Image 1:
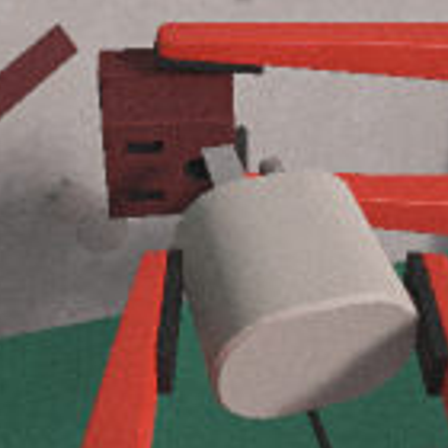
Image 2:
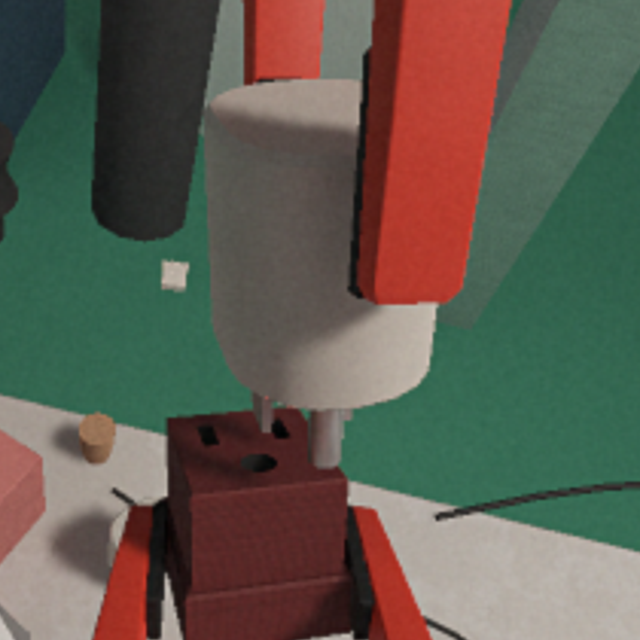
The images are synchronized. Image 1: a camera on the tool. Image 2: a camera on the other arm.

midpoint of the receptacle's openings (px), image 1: [170, 170]

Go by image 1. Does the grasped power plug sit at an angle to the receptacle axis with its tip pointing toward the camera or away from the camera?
toward
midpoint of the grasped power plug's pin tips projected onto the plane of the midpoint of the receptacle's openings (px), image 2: [309, 485]
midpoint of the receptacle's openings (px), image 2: [250, 445]

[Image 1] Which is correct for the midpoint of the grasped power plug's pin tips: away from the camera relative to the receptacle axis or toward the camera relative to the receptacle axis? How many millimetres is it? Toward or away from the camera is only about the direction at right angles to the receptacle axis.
toward, 4.7 mm

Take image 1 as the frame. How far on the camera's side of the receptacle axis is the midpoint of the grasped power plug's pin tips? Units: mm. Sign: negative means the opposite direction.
4.7
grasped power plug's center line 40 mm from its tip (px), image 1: [303, 322]
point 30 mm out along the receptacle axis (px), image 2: [252, 274]

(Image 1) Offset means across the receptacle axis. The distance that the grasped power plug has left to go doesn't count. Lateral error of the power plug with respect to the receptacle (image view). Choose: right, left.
Right
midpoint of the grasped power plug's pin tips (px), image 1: [241, 169]
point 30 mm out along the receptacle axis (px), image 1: [175, 269]
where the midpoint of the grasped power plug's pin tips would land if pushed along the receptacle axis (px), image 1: [236, 145]
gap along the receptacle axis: 8.6 mm
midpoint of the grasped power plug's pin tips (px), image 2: [311, 436]

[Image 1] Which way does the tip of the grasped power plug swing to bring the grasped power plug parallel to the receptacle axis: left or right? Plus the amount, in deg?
right, 9°
